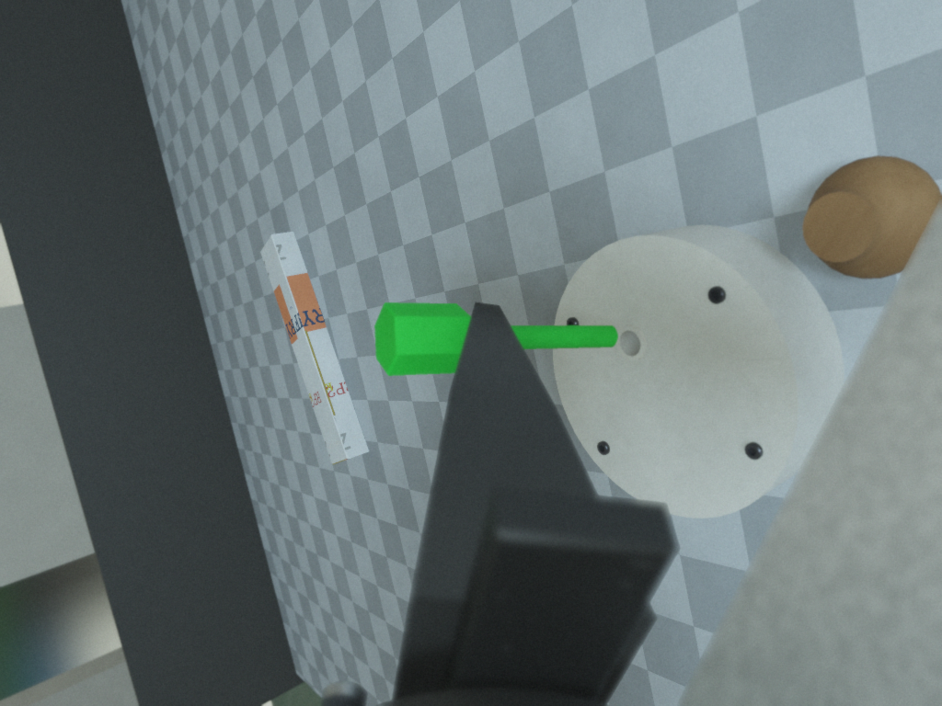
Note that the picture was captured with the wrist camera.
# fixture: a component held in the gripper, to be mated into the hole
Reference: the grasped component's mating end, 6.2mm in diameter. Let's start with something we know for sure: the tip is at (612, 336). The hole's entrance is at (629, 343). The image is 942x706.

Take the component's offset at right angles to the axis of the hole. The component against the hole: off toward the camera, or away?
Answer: away

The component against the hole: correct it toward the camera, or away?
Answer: toward the camera

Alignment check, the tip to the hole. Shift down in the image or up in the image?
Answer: down

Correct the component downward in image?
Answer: Yes

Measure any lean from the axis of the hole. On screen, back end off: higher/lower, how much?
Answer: Higher, 14°

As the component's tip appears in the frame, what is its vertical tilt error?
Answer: Tip tilted down

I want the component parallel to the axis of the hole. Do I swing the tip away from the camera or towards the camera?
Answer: away

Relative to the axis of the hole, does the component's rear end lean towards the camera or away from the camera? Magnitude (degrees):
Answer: 6° away
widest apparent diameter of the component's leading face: 17 px
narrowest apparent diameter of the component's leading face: 11 px
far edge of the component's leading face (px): (607, 338)
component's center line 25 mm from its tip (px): (536, 337)
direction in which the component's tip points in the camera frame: [0.89, -0.02, 0.45]
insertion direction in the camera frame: [0.79, -0.23, 0.57]
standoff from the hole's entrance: 4.9 mm
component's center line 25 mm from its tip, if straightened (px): (547, 357)
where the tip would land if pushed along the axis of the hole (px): (624, 332)
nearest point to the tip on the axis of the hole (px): (618, 347)
